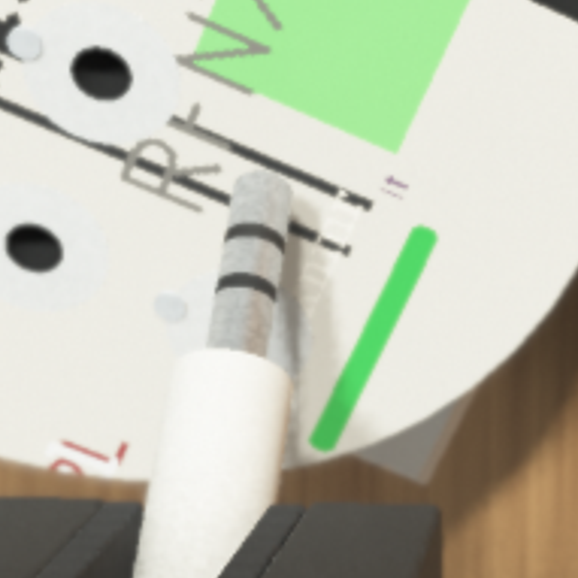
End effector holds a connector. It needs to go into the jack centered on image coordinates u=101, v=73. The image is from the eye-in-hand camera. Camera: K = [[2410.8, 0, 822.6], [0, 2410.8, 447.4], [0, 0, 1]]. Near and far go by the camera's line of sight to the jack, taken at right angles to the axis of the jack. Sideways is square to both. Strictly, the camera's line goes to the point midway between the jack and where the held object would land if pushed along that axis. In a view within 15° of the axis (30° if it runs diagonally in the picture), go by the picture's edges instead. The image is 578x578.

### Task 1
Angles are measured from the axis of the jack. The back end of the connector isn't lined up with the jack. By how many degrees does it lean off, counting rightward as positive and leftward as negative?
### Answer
+11°
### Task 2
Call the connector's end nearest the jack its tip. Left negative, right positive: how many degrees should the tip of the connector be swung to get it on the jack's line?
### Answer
11°
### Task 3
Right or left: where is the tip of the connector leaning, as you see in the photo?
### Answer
left
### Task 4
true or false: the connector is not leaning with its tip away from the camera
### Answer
true
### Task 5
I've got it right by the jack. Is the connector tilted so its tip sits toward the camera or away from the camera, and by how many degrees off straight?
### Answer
Tip toward the camera, 23°
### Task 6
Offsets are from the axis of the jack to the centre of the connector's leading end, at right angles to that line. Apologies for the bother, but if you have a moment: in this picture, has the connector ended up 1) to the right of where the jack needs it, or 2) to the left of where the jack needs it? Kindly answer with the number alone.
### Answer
1
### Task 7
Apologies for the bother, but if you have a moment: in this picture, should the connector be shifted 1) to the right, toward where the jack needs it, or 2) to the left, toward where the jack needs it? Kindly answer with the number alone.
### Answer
2
